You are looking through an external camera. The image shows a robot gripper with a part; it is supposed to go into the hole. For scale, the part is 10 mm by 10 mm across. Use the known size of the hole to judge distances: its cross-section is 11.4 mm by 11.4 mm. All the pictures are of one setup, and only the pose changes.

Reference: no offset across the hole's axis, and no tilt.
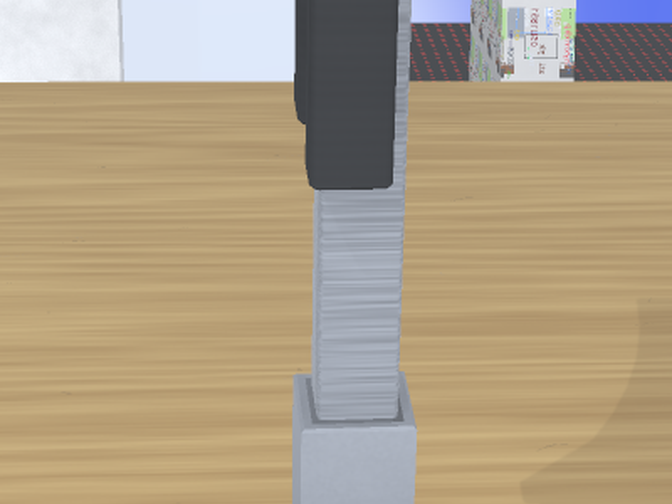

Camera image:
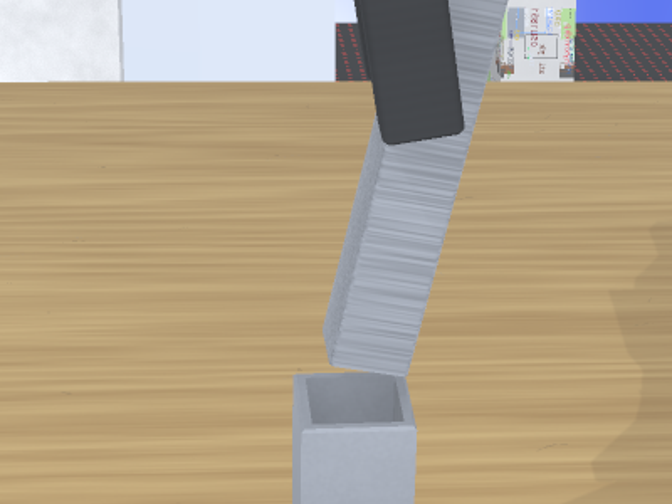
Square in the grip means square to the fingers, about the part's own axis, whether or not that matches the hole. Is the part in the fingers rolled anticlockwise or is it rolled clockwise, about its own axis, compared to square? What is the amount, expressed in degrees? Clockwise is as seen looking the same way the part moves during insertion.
Anticlockwise, 1°

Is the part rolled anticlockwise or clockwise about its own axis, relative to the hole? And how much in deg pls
Anticlockwise, 1°

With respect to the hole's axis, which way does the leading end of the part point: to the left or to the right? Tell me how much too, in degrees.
Left, 12°

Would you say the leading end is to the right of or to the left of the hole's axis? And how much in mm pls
Right, 1.2 mm
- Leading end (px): x=364, y=351
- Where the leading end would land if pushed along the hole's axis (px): x=363, y=385
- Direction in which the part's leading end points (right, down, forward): [-0.25, 0.85, 0.47]

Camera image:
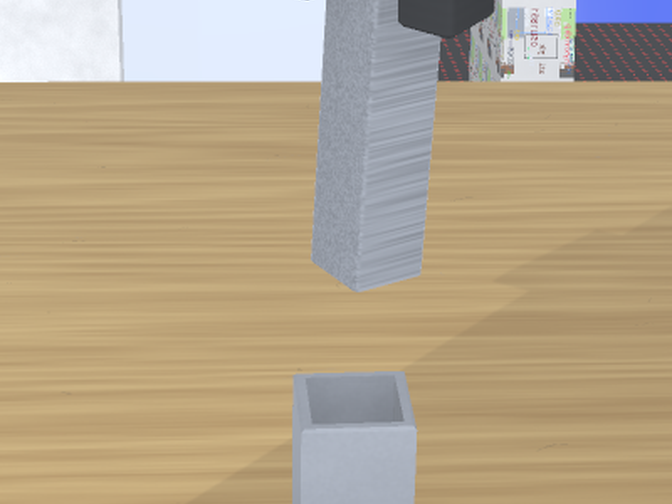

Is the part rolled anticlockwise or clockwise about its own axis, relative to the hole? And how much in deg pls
Anticlockwise, 30°

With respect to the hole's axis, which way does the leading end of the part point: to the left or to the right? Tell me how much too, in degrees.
Left, 2°

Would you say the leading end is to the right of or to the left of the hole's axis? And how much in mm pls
Right, 1.0 mm
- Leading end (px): x=365, y=266
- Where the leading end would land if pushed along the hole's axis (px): x=362, y=394
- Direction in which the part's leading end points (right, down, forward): [-0.09, 0.85, 0.51]
